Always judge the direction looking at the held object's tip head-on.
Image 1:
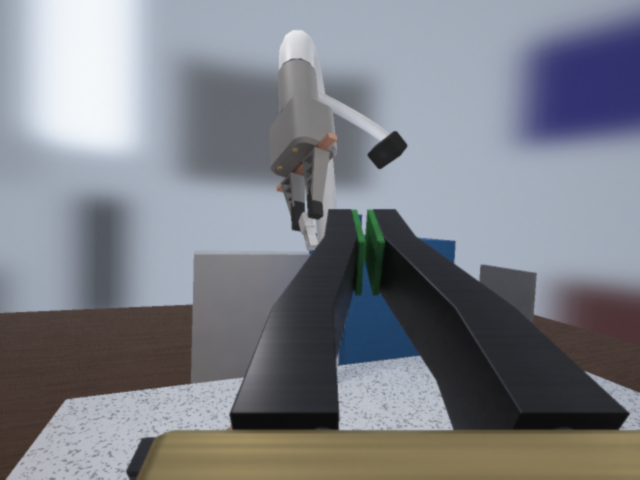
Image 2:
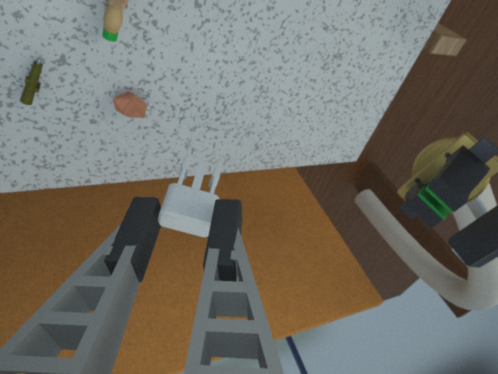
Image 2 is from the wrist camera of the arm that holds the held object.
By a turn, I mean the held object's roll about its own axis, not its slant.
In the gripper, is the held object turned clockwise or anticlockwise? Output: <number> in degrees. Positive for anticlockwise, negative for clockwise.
19.4
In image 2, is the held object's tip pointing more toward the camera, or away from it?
away
